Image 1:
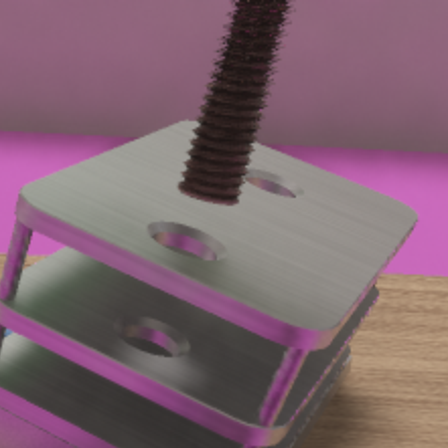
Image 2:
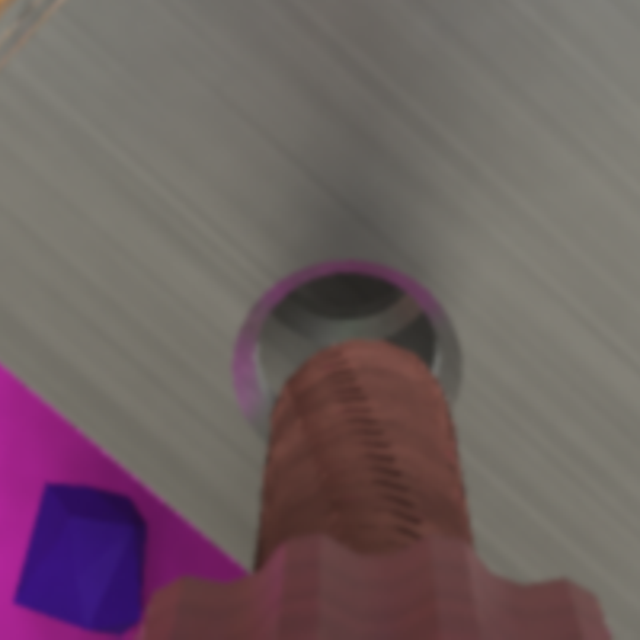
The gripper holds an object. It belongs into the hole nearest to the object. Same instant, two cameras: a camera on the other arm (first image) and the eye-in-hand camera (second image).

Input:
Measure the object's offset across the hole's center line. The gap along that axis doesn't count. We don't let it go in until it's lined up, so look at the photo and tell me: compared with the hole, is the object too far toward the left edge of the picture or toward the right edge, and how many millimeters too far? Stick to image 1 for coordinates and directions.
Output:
Toward the right edge, 1.0 mm

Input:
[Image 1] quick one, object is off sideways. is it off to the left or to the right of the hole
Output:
to the right

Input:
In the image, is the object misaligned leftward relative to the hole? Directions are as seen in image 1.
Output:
No

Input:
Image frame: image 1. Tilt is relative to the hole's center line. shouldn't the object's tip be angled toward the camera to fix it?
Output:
no

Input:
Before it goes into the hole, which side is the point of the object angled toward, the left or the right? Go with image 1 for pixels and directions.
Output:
It's angled toward the right.

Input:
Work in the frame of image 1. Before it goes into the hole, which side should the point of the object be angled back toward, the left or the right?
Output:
It should be angled back toward the left.

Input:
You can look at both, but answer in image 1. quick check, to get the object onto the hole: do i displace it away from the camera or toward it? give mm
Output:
toward the camera, 0.7 mm
